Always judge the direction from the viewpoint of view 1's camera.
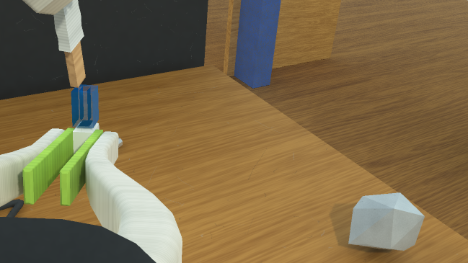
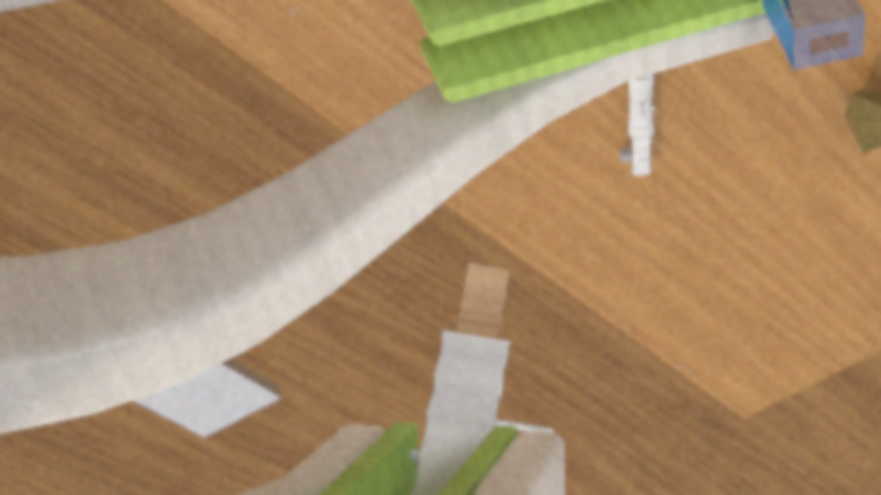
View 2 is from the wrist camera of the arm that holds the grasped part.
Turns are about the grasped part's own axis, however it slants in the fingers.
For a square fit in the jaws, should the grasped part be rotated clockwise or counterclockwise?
Counterclockwise
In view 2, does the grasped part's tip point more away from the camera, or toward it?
Away
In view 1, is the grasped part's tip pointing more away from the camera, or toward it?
Away
